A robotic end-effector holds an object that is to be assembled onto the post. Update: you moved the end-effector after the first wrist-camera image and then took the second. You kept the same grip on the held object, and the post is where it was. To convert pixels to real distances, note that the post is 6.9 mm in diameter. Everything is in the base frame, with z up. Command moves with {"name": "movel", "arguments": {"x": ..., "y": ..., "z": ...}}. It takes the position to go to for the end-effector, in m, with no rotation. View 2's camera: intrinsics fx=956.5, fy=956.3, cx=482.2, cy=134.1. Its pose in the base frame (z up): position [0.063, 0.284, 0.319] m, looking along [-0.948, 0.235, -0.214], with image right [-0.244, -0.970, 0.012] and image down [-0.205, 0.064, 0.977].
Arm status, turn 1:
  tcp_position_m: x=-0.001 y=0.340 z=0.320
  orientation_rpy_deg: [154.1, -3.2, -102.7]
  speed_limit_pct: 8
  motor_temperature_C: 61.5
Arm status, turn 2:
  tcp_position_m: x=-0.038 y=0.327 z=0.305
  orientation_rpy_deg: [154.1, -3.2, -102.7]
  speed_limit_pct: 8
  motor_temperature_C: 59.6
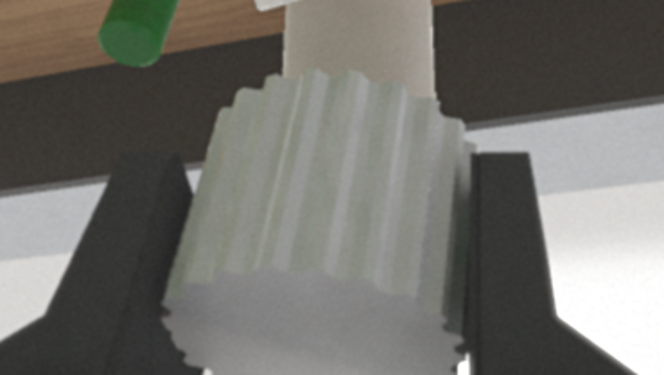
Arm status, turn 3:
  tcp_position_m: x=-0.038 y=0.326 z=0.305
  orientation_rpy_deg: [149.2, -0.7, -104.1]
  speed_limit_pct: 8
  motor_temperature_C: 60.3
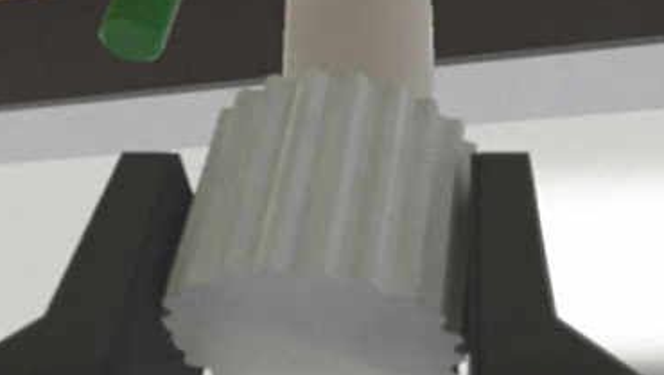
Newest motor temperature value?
60.3 C
